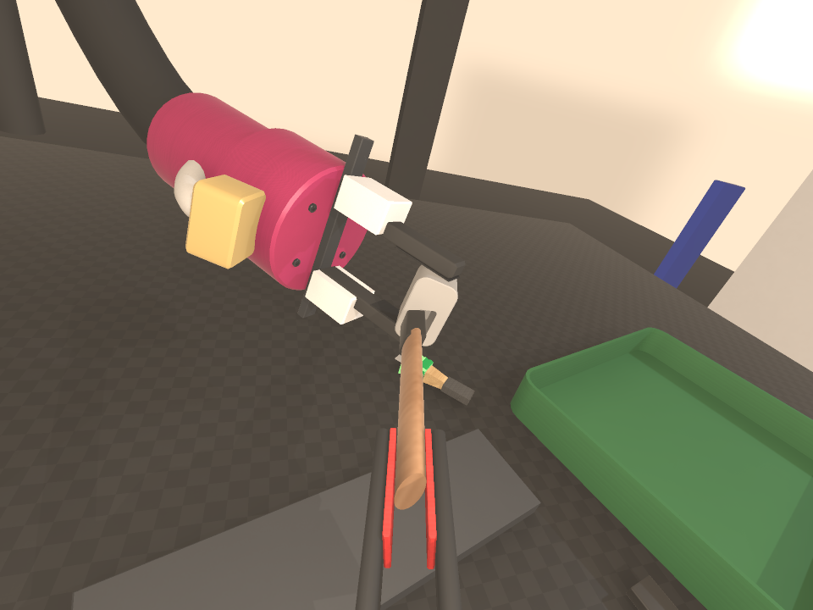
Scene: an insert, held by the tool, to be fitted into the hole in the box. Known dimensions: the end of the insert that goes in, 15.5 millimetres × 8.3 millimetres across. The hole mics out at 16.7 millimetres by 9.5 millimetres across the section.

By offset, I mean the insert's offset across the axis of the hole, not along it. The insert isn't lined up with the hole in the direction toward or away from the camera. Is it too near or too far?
Too near
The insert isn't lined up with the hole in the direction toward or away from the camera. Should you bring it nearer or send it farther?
Farther
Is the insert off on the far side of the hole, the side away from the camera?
No
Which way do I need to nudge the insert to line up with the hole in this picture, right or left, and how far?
Right, 5.3 mm
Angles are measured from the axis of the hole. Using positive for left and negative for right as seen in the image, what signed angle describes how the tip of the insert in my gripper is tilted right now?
5.1°
